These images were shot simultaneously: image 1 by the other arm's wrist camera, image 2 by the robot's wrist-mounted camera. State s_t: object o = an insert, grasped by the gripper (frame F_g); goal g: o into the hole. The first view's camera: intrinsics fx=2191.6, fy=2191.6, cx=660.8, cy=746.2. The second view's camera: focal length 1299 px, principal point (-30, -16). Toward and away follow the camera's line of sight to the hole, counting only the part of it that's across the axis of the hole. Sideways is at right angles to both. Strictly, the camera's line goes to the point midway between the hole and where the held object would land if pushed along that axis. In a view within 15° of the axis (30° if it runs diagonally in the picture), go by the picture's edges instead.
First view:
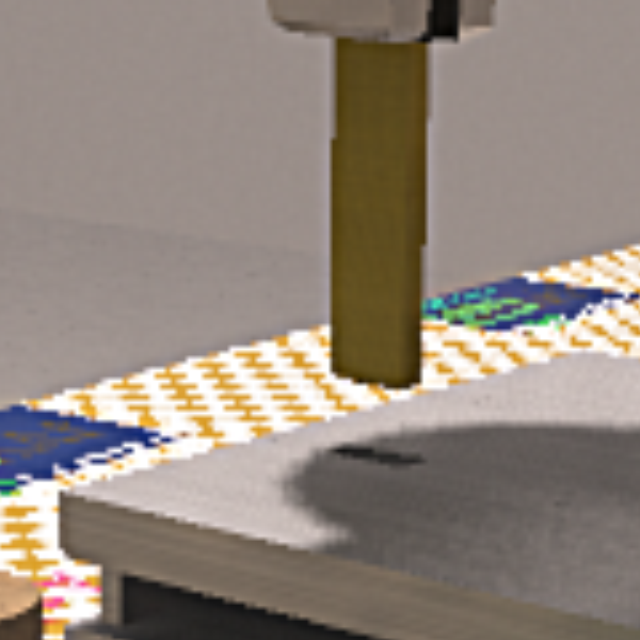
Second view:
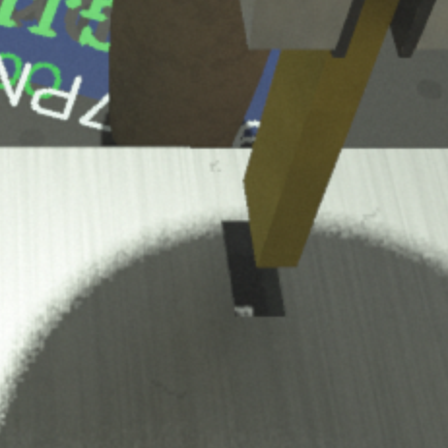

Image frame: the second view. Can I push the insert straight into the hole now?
Yes. It's lined up and straight, so push it straight in.
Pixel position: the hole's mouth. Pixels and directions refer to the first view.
(375, 454)
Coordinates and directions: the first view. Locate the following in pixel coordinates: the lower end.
(376, 383)
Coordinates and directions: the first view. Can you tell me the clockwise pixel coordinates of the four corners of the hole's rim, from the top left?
(323, 450), (349, 442), (427, 459), (401, 467)
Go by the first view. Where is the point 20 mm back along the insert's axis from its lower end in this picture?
(378, 205)
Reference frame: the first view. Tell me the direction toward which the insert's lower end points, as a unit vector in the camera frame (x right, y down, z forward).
[-0.06, 0.93, 0.36]
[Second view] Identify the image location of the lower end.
(267, 226)
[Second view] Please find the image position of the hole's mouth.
(253, 267)
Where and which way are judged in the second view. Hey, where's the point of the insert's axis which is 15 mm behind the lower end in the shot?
(295, 142)
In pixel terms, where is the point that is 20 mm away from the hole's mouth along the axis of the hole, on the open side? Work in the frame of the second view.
(288, 163)
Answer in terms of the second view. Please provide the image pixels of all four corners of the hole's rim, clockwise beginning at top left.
(222, 221), (269, 221), (285, 315), (236, 315)
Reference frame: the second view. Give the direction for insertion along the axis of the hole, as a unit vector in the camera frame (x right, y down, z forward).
[0.00, 0.66, 0.75]
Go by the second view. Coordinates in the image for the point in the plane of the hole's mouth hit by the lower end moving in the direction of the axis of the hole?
(254, 266)
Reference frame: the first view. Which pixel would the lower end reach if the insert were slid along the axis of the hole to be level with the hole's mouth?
(375, 454)
